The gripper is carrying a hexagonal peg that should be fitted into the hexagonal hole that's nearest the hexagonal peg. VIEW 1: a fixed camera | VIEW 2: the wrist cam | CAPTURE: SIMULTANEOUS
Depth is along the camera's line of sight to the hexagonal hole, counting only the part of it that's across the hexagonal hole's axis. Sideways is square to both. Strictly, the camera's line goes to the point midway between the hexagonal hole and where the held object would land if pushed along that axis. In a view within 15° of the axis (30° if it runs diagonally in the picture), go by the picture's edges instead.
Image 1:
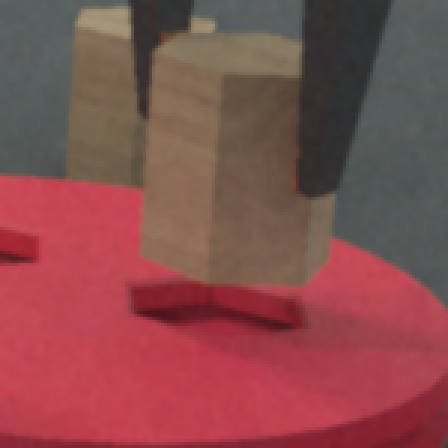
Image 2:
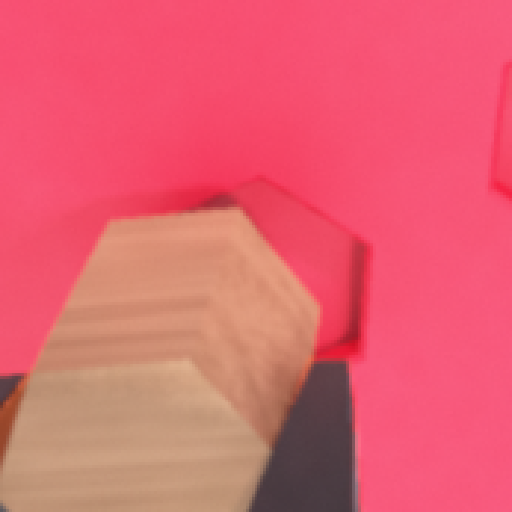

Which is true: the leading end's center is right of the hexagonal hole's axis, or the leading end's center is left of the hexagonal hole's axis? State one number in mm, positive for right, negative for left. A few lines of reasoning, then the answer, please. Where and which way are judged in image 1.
Leading end at (234, 257), hexagonal hole at (216, 303)
Gap along the axis ≈ 12.2 mm
Pushed straight in, it lands at (229, 317)
Its miss has a component of 14.4 px right
Scale that way ≈ 5.18 px/mm
Offset = 14.4 / 5.18 = 2.8 mm
=> 2.8

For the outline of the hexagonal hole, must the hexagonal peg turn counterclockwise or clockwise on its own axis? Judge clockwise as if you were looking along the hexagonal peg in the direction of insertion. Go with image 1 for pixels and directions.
Counterclockwise

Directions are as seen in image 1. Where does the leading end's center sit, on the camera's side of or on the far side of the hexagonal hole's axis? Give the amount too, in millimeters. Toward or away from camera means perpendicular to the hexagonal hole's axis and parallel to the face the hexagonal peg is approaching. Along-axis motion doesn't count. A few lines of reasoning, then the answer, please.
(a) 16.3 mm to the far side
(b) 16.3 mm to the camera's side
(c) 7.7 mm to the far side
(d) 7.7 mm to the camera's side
Image 1: leading end at (234, 257), hexagonal hole at (216, 303)
Image 2: leading end at (192, 317), hexagonal hole at (256, 296)
Let g be the gap along the axis, d the offset away from image 1's camera, and s the offset to the right in image 1
s ≈ 2.8 mm
In image 1 it looks 9.1 mm out along the axis: 0.95 g + 0.31 d = 9.1
In image 2 it looks -8.2 mm across the axis (right is positive): 0.92 d - 0.4 s = -8.2
Solving: g = 12.1 mm, d = -7.7 mm
=> d

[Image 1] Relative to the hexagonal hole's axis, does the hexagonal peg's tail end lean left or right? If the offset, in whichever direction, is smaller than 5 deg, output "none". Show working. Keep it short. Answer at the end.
Leading end at (234, 257)
30 mm back along its center line: (245, 108)
If it were straight, that would be at (245, 108)
The difference has a component of 0.7 px right
At about 5.29 px/mm, that's 0.7 / 5.29 = 0.1 mm
Its tail end leans asin(0.1 / 30) = 0° that way
=> none

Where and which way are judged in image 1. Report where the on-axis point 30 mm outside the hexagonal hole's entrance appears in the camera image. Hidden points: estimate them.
(226, 157)

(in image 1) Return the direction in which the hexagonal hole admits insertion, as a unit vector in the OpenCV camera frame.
[-0.04, 0.99, 0.16]

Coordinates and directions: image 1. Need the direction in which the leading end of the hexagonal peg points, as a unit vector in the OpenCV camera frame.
[-0.05, 0.99, 0.16]

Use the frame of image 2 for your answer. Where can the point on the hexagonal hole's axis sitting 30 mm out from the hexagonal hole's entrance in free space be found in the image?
(230, 400)

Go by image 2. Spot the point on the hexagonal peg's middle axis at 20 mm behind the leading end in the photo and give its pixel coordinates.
(168, 391)

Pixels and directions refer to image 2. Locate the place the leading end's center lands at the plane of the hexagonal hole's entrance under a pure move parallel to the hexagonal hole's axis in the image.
(205, 279)

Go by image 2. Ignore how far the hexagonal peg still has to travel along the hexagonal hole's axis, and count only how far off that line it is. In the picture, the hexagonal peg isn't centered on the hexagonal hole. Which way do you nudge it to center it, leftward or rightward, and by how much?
Rightward, 8.3 mm

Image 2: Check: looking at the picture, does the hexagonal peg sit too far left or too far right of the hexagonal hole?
Too far left
